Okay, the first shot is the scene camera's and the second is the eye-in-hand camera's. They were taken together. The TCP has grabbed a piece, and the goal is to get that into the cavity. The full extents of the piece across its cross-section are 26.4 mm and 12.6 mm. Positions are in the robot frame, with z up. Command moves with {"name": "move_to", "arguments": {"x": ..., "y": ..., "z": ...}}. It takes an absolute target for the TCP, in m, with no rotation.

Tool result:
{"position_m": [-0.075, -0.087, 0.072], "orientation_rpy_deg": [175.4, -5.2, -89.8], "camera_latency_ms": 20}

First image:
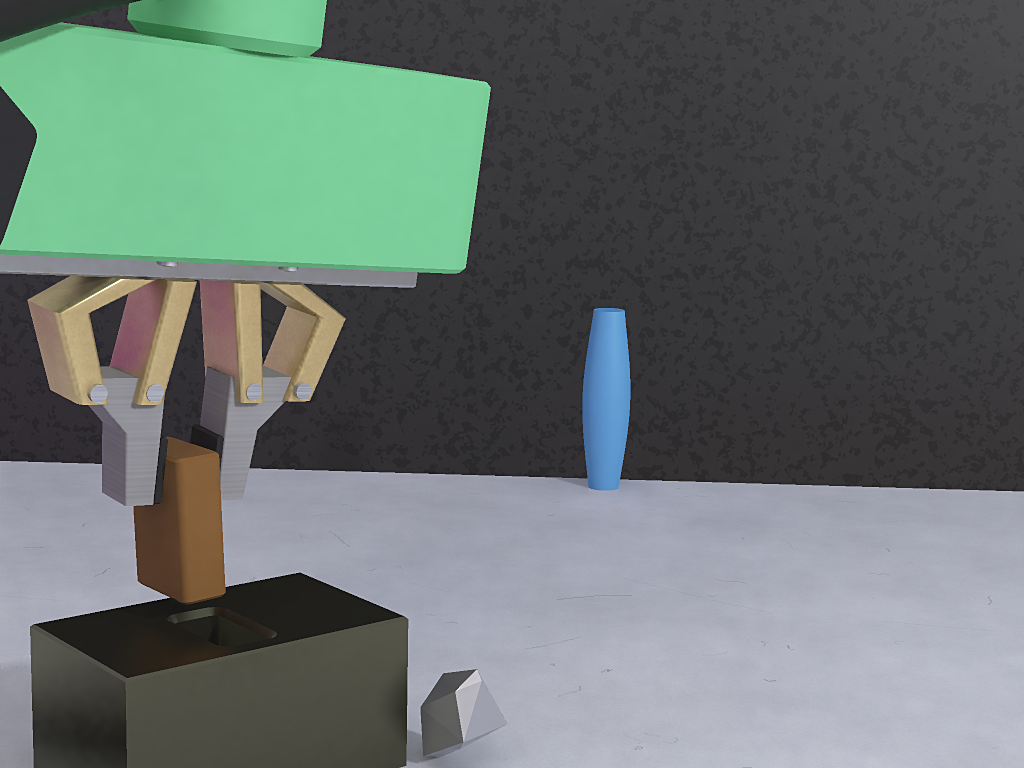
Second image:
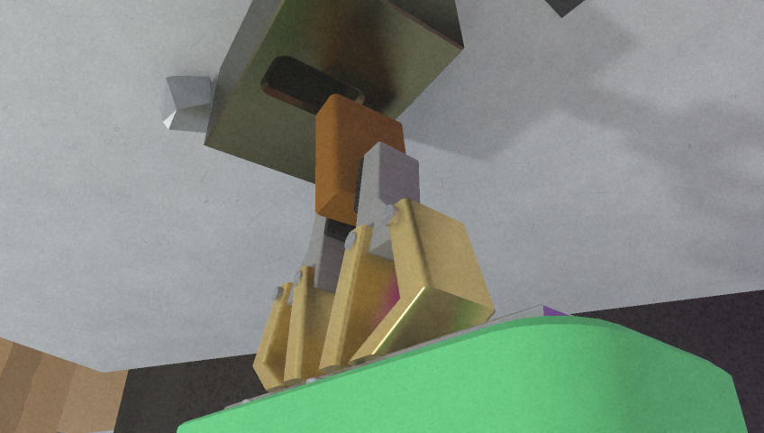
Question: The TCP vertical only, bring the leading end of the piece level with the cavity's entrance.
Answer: {"name": "move_to", "arguments": {"x": -0.075, "y": -0.087, "z": 0.066}}

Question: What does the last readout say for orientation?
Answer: [175.4, -5.2, -89.8]

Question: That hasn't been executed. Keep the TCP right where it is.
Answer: {"name": "move_to", "arguments": {"x": -0.075, "y": -0.087, "z": 0.072}}
